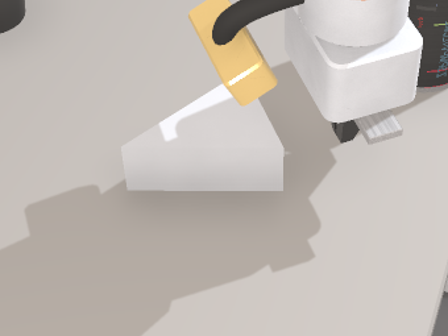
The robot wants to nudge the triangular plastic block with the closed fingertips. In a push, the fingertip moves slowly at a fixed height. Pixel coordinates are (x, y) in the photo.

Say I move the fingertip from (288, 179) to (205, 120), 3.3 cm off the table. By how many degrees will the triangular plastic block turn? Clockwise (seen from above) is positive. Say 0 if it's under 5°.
-21
